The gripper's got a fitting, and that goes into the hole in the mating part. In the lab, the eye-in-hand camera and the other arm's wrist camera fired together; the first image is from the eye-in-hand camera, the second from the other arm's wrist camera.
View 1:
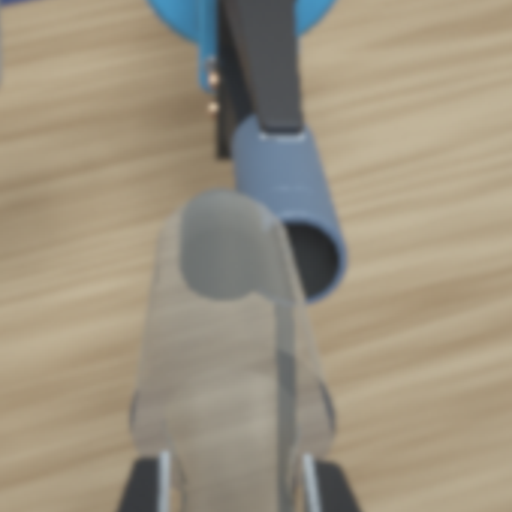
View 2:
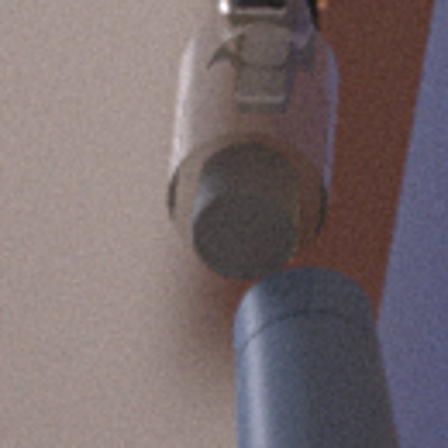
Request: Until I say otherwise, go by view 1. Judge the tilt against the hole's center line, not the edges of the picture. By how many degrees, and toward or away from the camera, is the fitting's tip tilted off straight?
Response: 5 degrees, toward the camera.
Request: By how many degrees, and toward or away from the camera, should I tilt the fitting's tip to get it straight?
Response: 5 degrees, away from the camera.
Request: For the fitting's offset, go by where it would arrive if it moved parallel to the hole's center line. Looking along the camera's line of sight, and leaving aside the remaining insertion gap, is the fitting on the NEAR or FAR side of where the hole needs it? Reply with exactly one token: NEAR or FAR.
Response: NEAR
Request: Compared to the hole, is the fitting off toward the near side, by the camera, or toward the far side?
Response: Toward the near side, 8.1 mm.
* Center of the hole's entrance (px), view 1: (295, 261)
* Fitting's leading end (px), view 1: (220, 222)
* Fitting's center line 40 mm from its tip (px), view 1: (234, 464)
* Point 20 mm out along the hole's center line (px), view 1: (313, 356)
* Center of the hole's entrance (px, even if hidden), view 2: (304, 322)
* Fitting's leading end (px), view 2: (244, 237)
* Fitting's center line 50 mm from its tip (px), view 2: (263, 32)
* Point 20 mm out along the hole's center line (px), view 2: (292, 212)
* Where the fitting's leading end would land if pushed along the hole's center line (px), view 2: (244, 240)
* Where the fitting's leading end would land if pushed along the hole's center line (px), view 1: (220, 219)
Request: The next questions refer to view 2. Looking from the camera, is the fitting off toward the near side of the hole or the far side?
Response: Near side
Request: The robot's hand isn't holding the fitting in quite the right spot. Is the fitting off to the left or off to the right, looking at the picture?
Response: It's off to the left.
